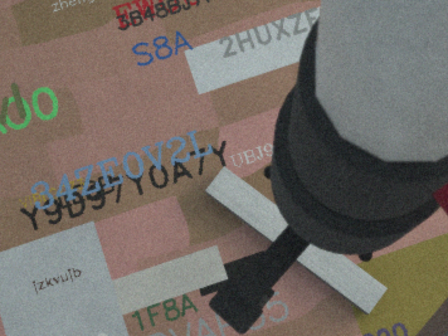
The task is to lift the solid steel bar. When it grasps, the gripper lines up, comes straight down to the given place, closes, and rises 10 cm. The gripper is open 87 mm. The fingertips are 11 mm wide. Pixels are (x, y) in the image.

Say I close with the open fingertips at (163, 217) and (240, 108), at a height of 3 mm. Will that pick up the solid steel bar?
No
